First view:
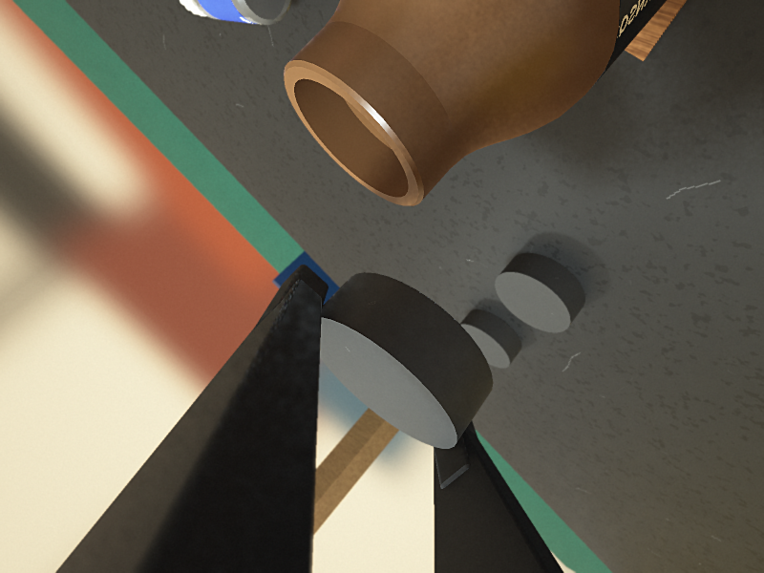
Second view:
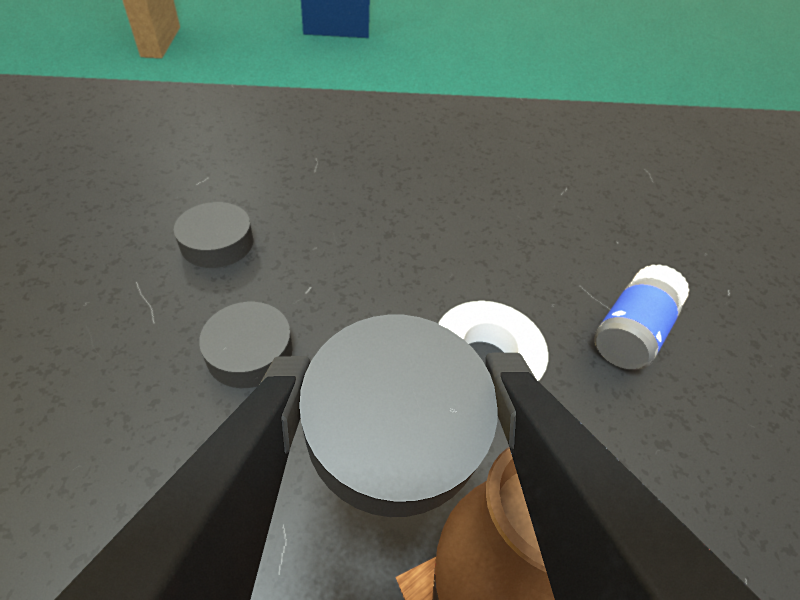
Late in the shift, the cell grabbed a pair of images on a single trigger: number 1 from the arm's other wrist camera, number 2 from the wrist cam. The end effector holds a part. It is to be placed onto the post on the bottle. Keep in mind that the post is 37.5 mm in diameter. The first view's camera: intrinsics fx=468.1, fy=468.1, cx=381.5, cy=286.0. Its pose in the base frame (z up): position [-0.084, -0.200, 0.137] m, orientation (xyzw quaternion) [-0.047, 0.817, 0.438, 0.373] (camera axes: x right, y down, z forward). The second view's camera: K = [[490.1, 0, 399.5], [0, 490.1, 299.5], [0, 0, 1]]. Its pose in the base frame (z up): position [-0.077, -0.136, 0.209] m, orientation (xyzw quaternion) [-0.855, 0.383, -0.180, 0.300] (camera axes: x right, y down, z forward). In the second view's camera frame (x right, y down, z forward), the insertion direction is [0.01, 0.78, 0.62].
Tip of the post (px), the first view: (350, 143)
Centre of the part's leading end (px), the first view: (414, 338)
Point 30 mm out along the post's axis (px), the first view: (249, 250)
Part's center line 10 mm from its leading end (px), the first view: (388, 370)
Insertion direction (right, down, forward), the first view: [0.65, -0.74, 0.15]
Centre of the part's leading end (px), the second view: (395, 422)
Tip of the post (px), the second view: (562, 498)
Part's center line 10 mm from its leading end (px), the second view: (398, 405)
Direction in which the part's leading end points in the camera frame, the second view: [-0.08, 0.57, 0.82]
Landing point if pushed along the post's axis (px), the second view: (396, 469)
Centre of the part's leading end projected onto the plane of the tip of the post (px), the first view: (466, 276)
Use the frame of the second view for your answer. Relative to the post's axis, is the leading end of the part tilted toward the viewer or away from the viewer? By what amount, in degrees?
Away, 14°
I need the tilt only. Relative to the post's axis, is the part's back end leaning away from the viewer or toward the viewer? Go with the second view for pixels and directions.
Toward
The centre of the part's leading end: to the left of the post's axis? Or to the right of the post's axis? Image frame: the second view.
Left
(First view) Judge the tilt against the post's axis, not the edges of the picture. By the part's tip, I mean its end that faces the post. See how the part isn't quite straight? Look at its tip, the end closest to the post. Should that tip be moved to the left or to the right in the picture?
Left
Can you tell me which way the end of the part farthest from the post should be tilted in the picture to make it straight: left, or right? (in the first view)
Right
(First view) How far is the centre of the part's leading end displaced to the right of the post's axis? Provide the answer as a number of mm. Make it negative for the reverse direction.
38.9
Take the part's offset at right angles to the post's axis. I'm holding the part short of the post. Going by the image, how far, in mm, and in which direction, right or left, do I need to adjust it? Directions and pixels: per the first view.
38.9 mm, left
